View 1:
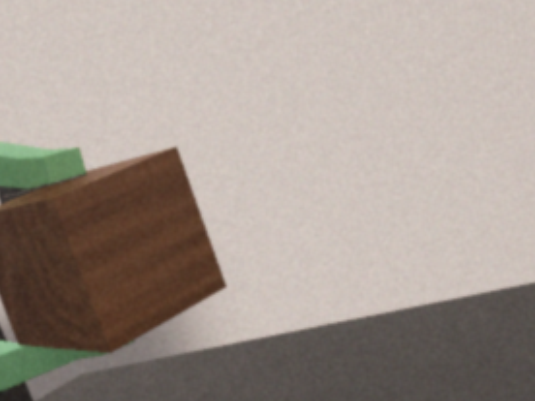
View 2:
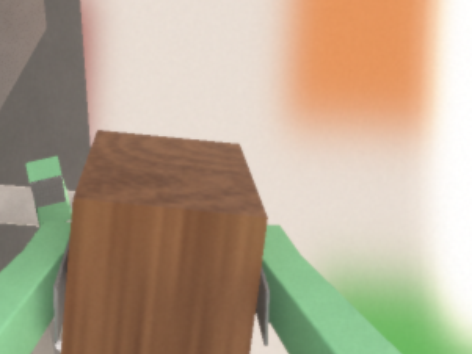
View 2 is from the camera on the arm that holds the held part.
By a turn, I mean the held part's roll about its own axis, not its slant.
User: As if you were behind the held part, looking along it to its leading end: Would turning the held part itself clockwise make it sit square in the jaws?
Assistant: no
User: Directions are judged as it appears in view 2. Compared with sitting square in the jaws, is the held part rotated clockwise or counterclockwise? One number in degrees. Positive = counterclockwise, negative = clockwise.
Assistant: -5
